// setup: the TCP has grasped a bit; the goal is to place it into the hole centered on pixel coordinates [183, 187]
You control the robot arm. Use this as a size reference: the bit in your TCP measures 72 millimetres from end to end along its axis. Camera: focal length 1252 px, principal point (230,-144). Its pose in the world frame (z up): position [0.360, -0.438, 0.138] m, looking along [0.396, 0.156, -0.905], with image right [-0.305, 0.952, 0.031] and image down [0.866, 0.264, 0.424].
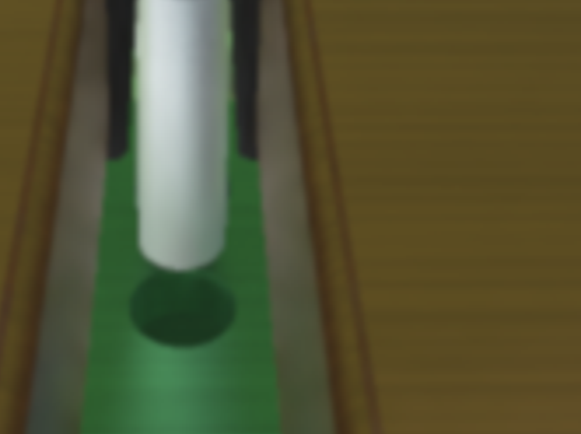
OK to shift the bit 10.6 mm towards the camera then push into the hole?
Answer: No. That move goes the wrong way. Shift the bit 10.6 mm away from the camera. Then guide it straight in.

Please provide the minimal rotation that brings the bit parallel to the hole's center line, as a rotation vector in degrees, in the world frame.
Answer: [0, 0, 0]

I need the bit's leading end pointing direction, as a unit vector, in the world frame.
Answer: [0.96, 0.28, 0.00]

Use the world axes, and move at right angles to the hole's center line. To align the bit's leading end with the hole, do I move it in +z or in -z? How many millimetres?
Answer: -z, 10.6 mm
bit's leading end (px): (182,244)
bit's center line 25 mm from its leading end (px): (183,36)
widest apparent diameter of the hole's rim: 96 px
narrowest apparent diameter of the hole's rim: 63 px
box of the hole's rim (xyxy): [135, 156, 231, 220]
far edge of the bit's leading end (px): (182,221)
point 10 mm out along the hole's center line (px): (184,112)
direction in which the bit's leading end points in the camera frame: [-0.02, 0.91, 0.42]
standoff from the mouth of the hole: 1.6 mm
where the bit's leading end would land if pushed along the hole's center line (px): (181,256)
